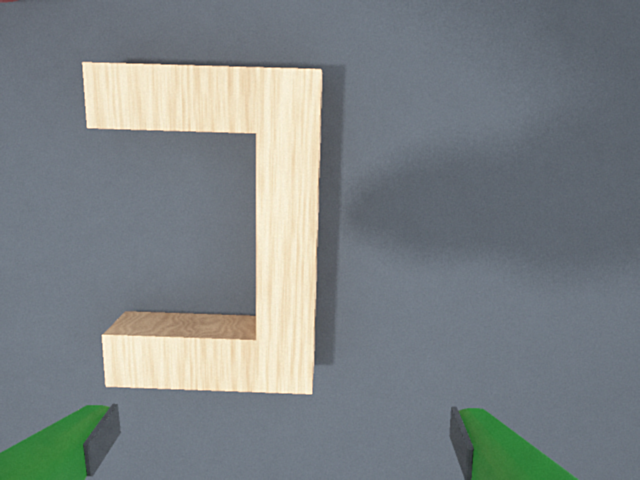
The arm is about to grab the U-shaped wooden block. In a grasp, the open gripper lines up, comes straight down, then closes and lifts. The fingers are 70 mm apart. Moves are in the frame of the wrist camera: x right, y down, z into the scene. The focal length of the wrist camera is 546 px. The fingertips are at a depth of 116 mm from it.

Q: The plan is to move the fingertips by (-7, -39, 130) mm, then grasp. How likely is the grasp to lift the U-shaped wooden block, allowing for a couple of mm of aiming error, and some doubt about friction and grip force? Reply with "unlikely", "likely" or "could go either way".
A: likely

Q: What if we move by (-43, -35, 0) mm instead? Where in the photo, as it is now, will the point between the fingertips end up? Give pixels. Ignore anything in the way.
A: (80, 255)

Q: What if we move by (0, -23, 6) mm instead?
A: (285, 306)

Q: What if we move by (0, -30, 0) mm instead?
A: (283, 278)

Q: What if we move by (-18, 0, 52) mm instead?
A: (236, 364)

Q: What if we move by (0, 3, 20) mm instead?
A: (289, 403)
